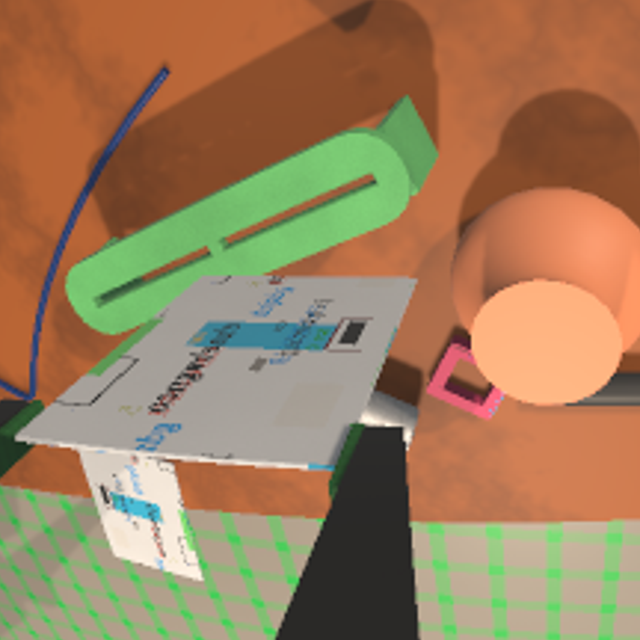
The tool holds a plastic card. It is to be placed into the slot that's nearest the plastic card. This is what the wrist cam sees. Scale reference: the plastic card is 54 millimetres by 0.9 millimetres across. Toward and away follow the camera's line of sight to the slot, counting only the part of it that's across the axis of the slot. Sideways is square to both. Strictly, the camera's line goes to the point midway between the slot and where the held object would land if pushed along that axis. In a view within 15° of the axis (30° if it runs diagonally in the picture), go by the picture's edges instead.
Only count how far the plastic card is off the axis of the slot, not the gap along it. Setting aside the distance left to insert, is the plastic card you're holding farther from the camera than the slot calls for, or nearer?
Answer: Nearer
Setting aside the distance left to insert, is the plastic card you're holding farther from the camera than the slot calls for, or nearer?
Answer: Nearer
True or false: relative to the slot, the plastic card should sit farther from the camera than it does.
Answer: True
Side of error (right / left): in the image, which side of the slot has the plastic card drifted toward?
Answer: Right
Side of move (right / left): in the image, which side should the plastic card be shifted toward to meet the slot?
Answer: Left
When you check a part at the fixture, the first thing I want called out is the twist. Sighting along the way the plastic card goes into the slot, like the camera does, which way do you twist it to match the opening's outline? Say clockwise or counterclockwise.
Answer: counterclockwise
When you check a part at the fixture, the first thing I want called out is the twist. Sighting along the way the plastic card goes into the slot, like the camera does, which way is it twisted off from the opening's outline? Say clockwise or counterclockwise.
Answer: clockwise
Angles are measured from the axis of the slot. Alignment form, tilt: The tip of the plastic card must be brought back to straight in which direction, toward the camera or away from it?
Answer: The tip must be brought back 13° toward the camera.
